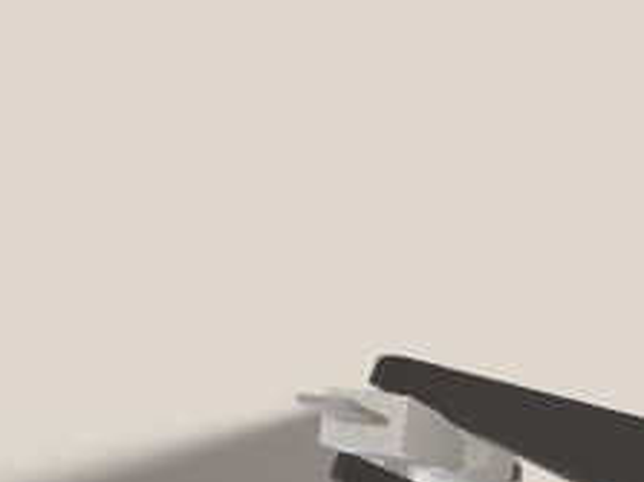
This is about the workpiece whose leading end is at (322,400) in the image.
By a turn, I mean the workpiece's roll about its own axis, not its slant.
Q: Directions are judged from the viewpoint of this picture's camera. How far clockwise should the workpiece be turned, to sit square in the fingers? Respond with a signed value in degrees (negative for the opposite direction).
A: 16
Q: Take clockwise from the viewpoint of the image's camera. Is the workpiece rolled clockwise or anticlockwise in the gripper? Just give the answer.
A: Anticlockwise
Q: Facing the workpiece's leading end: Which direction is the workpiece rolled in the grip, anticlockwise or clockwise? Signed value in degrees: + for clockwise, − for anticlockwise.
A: -16
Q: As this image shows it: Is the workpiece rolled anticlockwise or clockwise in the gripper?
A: Anticlockwise
